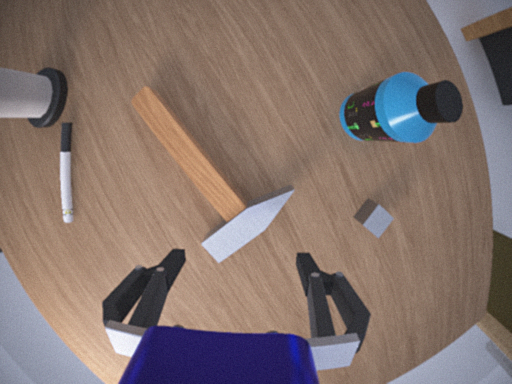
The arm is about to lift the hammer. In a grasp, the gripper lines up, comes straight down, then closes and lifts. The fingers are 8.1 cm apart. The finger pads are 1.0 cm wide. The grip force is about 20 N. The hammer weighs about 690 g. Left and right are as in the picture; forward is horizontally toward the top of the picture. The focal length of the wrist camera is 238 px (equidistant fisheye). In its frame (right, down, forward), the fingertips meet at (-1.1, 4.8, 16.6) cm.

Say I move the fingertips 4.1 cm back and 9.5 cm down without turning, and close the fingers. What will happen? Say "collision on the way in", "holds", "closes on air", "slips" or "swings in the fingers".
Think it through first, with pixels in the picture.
Open fingertips: (211, 249) and (281, 251)
Their height above the table: 1.6 cm
Way in: a finger hits the hammer at (209, 250).
Answer: collision on the way in

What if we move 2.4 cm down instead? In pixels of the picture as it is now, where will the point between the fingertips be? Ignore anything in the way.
(242, 244)

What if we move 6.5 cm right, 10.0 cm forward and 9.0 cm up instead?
(425, 93)

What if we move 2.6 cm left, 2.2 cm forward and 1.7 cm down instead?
(206, 221)

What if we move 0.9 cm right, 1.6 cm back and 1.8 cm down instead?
(252, 265)
